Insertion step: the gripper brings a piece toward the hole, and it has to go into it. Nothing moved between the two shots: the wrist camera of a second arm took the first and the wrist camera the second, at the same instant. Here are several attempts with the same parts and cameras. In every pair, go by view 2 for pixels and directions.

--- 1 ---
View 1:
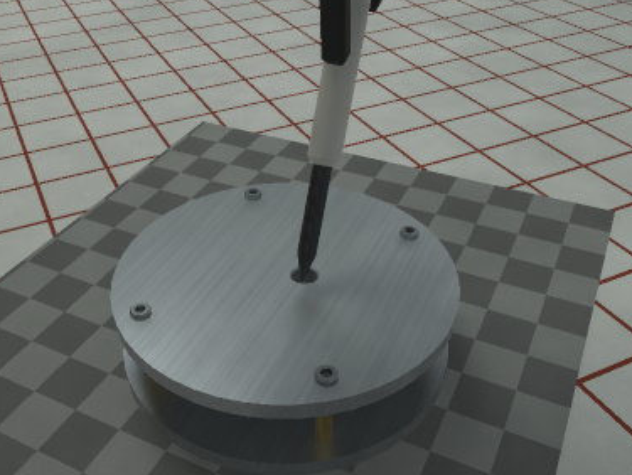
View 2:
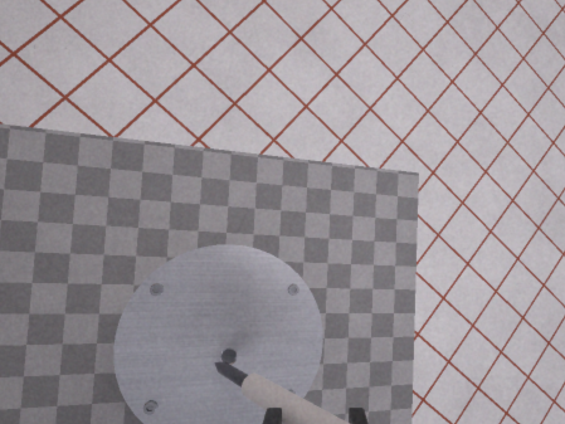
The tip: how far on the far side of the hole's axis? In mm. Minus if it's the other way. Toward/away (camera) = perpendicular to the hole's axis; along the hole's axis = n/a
2.9

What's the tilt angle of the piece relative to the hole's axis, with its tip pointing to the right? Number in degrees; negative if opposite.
-28

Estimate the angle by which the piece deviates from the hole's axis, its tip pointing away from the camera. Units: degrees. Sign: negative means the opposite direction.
6

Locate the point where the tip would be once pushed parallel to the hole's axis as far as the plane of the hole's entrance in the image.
(215, 361)

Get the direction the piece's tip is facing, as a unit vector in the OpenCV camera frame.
[-0.67, 0.05, 0.74]

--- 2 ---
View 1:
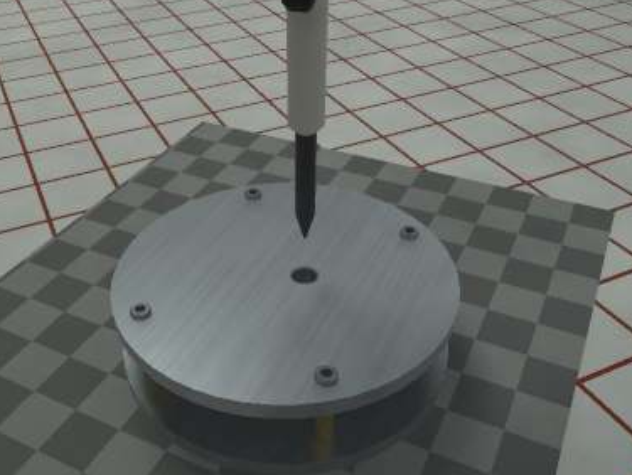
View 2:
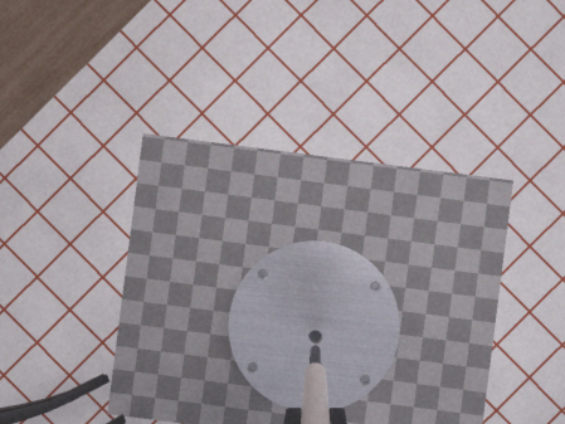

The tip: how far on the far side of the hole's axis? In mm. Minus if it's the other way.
0.0

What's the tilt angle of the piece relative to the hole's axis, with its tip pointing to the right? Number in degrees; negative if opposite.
0

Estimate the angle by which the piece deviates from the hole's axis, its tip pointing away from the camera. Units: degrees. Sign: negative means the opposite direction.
0

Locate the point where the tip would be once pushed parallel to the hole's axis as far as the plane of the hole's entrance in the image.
(315, 337)

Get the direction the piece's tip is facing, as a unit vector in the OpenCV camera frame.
[0.00, 0.00, 1.00]

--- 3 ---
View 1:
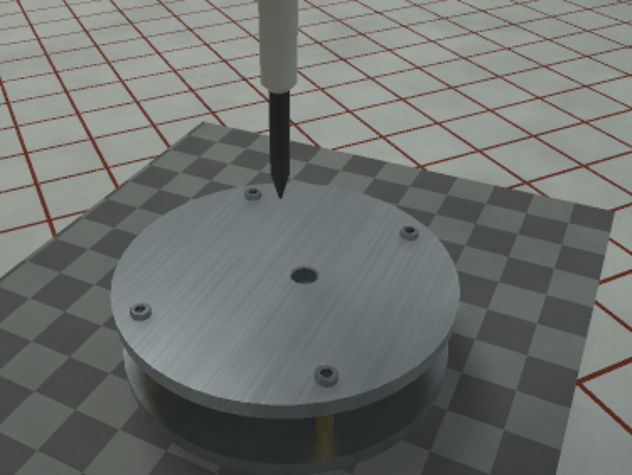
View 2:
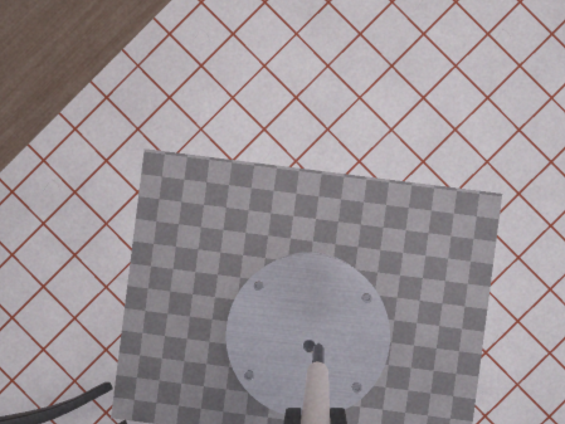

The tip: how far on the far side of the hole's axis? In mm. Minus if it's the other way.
-10.1

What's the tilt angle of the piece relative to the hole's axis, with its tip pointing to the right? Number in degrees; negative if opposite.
1

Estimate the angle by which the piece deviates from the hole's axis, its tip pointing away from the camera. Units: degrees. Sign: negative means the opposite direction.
-1

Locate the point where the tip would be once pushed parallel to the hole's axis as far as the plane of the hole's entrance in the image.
(318, 331)

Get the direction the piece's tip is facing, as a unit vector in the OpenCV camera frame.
[0.03, -0.01, 1.00]

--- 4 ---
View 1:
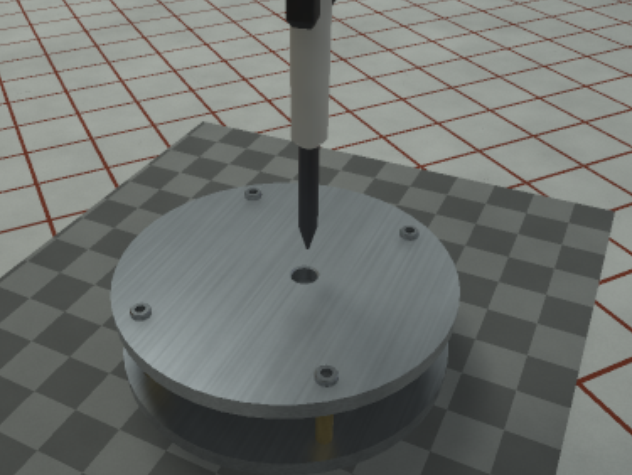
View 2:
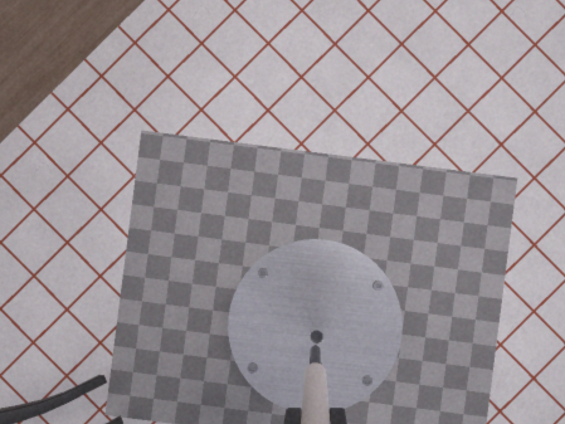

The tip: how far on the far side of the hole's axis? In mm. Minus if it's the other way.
1.1

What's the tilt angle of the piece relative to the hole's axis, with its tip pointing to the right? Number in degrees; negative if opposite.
0

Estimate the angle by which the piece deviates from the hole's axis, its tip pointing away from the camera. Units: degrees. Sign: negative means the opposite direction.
0

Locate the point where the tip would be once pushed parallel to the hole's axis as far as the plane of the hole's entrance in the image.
(315, 339)

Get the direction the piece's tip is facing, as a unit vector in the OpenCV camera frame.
[0.00, 0.00, 1.00]
